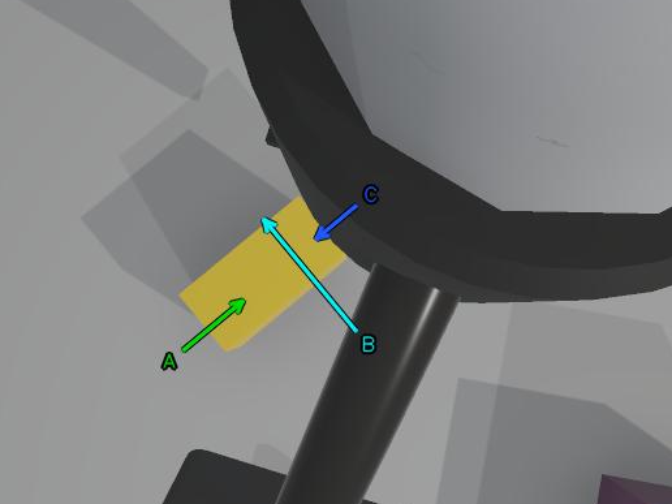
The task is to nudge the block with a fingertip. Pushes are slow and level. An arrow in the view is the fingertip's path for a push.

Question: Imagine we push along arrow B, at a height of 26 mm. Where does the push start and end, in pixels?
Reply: From (355, 330) to (264, 220)

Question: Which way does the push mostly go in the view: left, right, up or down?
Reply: up

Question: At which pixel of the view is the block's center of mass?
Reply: (268, 275)

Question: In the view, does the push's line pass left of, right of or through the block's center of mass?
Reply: Right of it

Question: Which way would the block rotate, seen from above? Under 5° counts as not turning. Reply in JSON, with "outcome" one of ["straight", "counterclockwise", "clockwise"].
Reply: {"outcome": "counterclockwise"}
